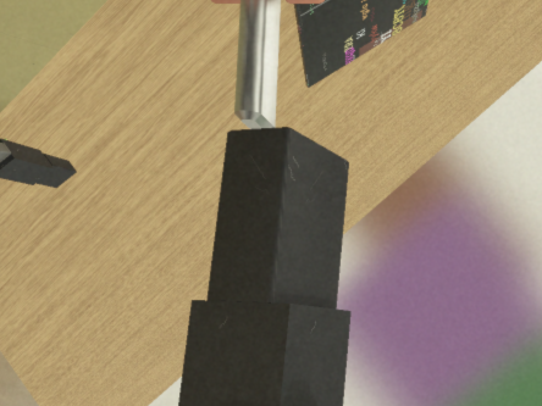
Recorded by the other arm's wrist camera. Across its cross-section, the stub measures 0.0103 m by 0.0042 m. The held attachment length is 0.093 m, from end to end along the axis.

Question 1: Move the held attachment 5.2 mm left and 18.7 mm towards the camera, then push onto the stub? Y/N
No. That move goes the wrong way. Swing the held attachment's back end 3° right, pivoting on its leading end. Turn it 18° clockwise, as seen from its back end. Shift the held attachment 5.2 mm left and 18.7 mm away from the camera. Then guide it straight on.

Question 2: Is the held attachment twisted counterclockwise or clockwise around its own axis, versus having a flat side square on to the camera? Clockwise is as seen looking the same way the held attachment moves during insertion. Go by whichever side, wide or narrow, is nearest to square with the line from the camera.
counterclockwise
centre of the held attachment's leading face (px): [292, 146]
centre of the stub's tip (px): [255, 127]
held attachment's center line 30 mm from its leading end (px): [267, 383]
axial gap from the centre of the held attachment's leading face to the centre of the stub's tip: 7.6 mm
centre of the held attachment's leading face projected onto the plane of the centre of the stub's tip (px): [294, 90]
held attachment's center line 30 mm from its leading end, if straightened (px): [282, 382]
